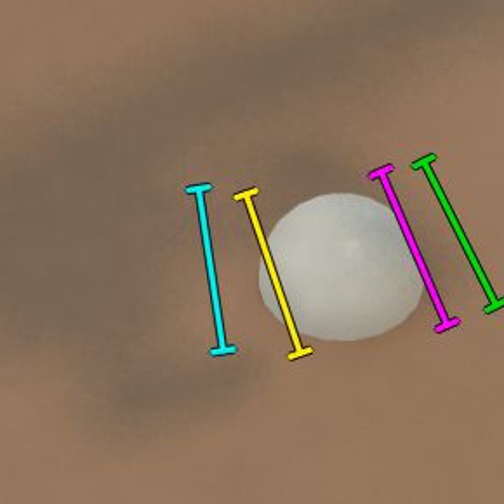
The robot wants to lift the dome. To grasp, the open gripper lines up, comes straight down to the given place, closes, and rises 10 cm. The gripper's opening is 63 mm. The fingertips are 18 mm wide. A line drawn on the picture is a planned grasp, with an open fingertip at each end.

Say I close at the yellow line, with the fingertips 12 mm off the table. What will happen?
It slips out of the fingers as they lift.
